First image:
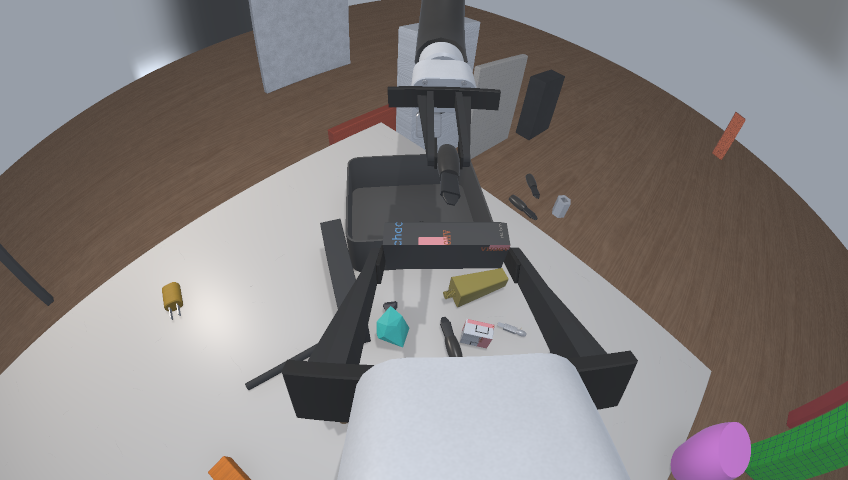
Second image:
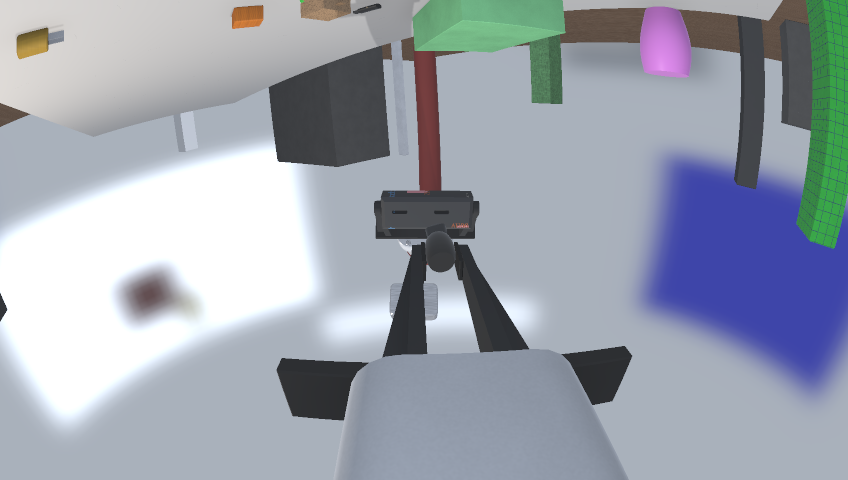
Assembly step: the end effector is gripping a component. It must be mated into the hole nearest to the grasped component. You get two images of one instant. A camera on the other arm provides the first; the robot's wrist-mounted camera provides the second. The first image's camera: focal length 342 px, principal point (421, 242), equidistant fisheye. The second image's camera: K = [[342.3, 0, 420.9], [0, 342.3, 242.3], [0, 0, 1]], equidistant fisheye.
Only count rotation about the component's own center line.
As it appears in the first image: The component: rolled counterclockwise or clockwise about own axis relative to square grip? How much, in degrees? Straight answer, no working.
16° clockwise

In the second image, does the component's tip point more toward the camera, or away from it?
away

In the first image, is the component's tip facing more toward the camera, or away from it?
toward

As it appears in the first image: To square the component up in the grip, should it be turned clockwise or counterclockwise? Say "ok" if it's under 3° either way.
counterclockwise
